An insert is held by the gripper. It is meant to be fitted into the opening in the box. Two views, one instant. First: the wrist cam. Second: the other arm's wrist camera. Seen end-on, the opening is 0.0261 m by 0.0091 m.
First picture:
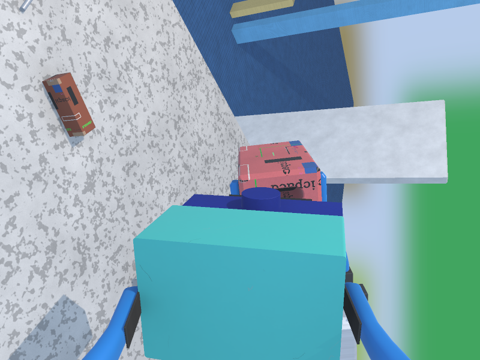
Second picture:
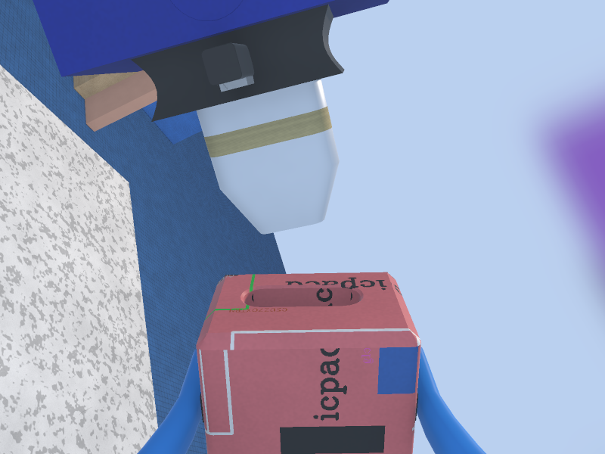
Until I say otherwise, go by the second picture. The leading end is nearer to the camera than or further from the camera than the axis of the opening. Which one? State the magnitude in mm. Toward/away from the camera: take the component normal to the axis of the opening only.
further, 2.0 mm
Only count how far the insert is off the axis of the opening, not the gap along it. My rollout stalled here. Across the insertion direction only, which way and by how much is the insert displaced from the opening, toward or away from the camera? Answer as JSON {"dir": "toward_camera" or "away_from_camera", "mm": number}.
{"dir": "away_from_camera", "mm": 2.0}
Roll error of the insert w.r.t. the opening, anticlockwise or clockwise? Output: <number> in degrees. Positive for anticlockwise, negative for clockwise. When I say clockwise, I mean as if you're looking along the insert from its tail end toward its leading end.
-5
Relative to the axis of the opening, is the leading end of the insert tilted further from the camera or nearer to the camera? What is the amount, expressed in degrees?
nearer, 3 deg
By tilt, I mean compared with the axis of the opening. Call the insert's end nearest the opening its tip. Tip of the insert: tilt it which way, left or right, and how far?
13° to the left
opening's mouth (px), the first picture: (279,196)
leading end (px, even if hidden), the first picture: (278,204)
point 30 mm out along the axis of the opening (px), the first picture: (285,218)
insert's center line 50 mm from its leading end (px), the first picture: (260,248)
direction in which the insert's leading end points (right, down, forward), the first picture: [0.23, -0.28, 0.93]
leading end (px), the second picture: (292,225)
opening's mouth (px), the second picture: (301,295)
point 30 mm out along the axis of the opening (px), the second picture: (299,161)
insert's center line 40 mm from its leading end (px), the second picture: (240,30)
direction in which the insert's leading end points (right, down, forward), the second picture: [0.24, 0.93, 0.29]
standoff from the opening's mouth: 15.8 mm
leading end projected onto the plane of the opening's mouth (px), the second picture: (293,291)
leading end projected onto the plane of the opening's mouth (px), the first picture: (275,193)
